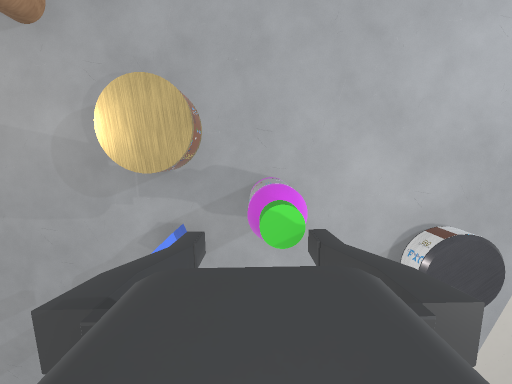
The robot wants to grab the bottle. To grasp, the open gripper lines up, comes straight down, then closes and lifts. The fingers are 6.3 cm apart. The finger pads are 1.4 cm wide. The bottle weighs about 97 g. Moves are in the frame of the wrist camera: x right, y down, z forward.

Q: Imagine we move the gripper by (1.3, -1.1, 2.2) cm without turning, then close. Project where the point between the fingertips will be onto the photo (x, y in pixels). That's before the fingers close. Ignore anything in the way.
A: (274, 218)

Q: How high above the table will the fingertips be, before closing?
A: 8.0 cm

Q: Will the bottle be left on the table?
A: No.
